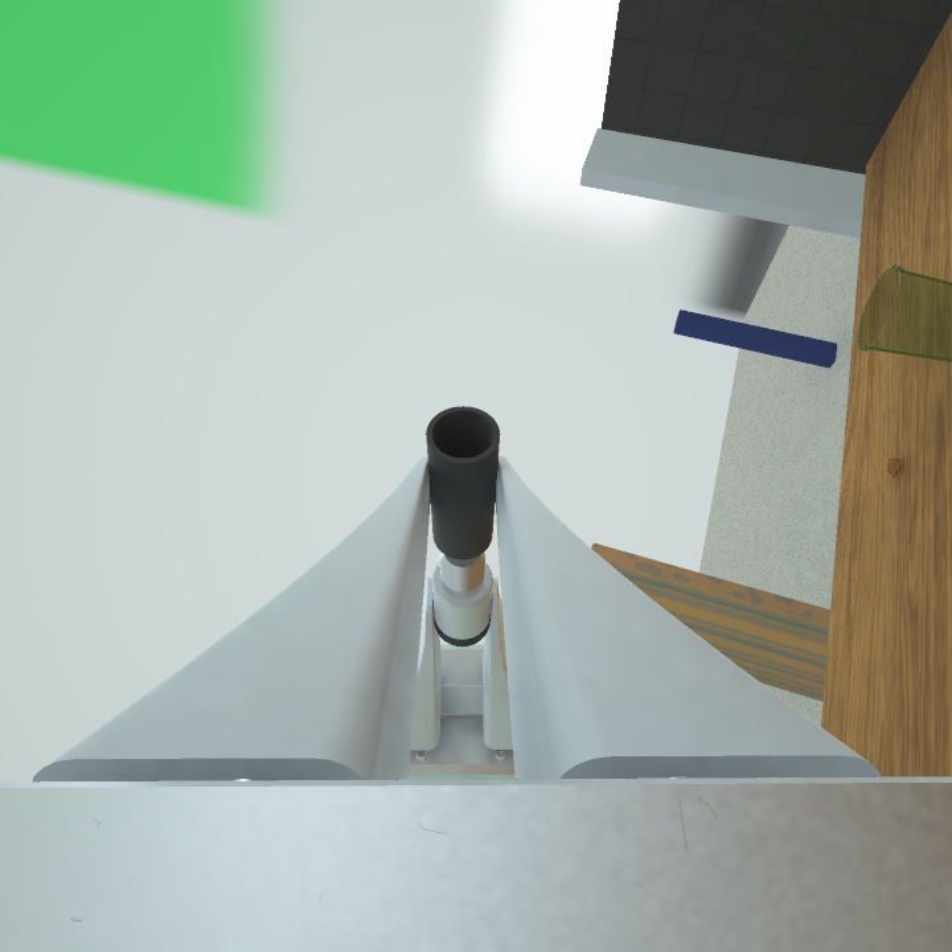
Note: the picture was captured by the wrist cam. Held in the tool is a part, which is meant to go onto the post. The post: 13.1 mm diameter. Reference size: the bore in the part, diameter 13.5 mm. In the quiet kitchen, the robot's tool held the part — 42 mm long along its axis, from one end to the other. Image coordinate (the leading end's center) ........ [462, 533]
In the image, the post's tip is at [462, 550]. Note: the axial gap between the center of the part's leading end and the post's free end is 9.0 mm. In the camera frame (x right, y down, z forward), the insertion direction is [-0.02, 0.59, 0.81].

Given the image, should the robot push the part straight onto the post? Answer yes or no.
Yes. It's lined up and straight, so guide it straight on.
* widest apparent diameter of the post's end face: 36 px
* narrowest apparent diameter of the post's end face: 32 px
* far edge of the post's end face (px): [462, 535]
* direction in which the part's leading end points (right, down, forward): [-0.02, 0.59, 0.81]
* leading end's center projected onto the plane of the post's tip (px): [462, 550]
